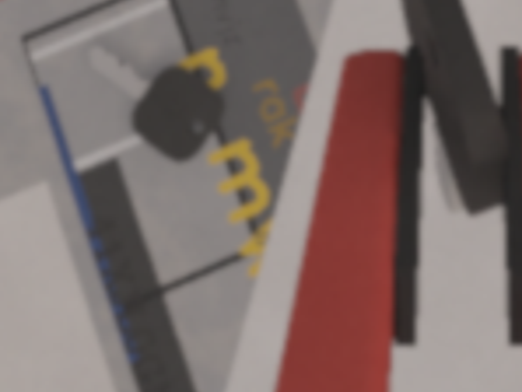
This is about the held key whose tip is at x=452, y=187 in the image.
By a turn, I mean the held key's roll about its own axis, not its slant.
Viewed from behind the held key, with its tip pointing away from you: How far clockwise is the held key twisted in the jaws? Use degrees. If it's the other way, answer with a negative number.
-18
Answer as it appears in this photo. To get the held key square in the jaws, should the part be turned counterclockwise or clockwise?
Clockwise
